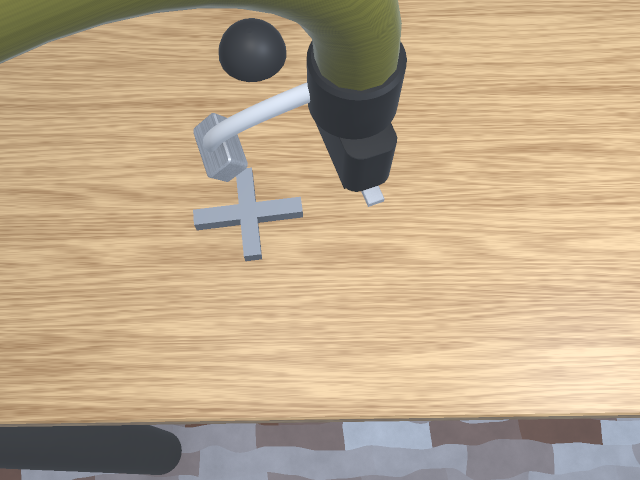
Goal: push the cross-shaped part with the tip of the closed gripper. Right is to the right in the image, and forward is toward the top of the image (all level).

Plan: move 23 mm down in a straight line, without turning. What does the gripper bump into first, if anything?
The table
